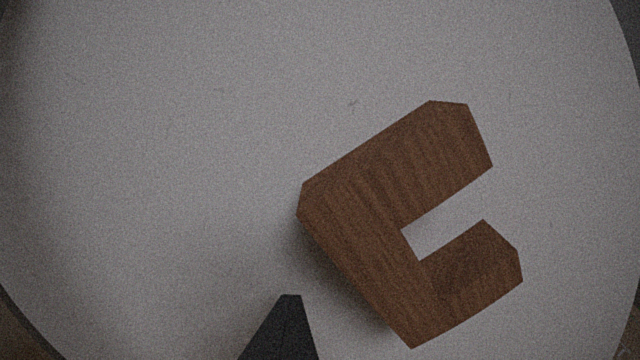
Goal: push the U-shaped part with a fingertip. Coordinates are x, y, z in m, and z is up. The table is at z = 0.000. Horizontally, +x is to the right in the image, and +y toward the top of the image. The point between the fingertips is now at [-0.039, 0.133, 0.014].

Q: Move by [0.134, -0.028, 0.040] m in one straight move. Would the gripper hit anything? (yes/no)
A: yes

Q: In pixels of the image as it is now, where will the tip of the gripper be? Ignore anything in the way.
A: [562, 357]

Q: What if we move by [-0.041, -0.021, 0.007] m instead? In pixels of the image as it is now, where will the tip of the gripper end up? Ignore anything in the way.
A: [205, 333]

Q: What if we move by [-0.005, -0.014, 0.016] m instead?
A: [277, 349]
